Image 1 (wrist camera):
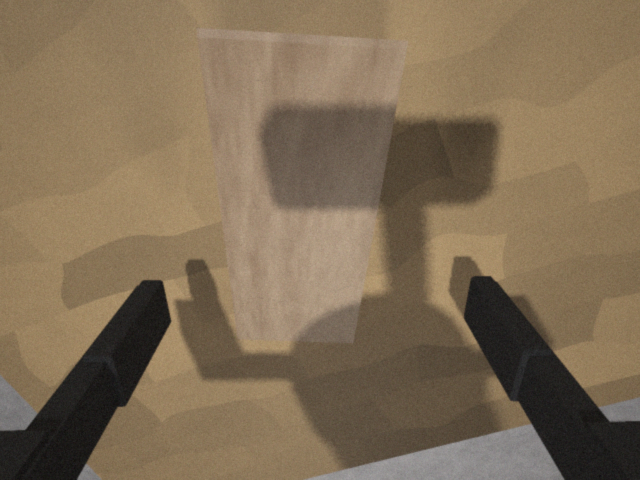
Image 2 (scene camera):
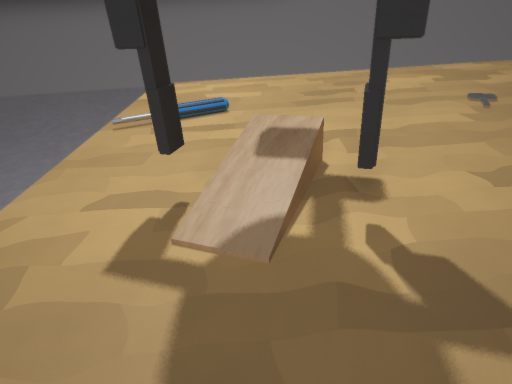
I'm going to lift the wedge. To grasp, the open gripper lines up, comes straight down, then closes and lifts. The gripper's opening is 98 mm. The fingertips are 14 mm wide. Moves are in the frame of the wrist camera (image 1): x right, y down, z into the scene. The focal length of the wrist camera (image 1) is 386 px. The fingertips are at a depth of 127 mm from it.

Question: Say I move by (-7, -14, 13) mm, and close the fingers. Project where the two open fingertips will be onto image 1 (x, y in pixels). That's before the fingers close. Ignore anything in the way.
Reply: (163, 256) and (434, 253)

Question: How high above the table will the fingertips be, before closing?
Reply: 15 mm

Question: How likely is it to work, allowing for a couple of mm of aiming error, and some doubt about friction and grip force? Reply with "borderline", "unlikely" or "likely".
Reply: borderline

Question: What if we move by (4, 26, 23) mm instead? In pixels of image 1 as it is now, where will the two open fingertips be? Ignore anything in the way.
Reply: (200, 358) and (453, 354)

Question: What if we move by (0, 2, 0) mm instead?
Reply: (167, 308) and (466, 305)

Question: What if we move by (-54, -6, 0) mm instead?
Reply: (4, 282) and (303, 278)

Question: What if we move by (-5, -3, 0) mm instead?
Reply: (152, 293) and (451, 289)

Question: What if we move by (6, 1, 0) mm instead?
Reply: (186, 304) and (484, 300)
